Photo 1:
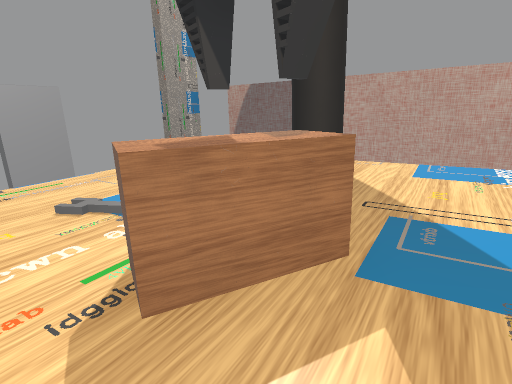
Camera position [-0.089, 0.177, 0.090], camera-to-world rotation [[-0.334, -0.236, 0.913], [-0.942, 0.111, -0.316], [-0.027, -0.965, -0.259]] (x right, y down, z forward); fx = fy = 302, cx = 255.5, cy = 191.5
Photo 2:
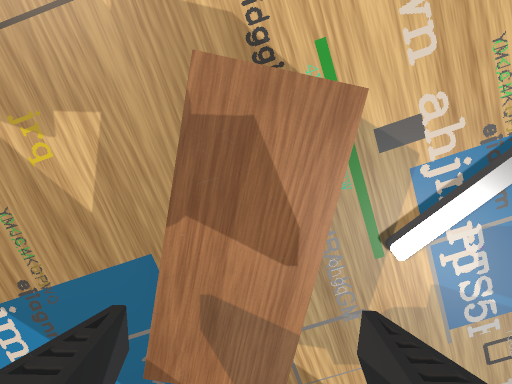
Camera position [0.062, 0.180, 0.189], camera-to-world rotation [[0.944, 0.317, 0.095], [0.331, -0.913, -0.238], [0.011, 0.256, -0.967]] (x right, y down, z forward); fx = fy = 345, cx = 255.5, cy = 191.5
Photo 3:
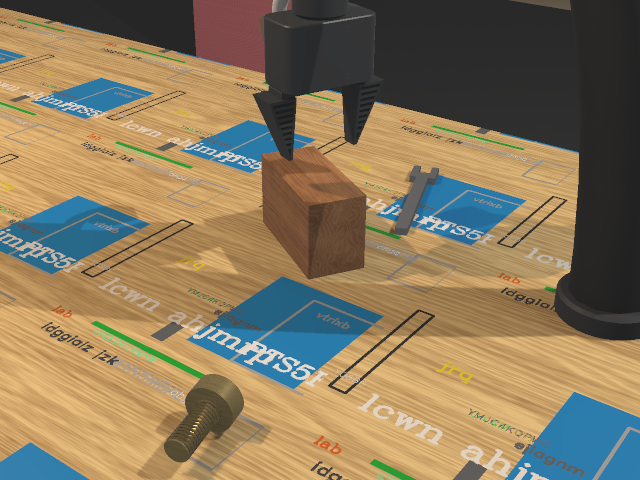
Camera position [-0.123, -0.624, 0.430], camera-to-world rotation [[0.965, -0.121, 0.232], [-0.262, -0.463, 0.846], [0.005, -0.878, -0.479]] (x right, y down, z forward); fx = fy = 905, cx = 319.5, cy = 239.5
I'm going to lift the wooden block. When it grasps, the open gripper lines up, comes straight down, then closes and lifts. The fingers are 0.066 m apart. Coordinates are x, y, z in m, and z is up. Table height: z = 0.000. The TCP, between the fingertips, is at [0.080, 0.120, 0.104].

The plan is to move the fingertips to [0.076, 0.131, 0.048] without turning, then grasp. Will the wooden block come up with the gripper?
Yes
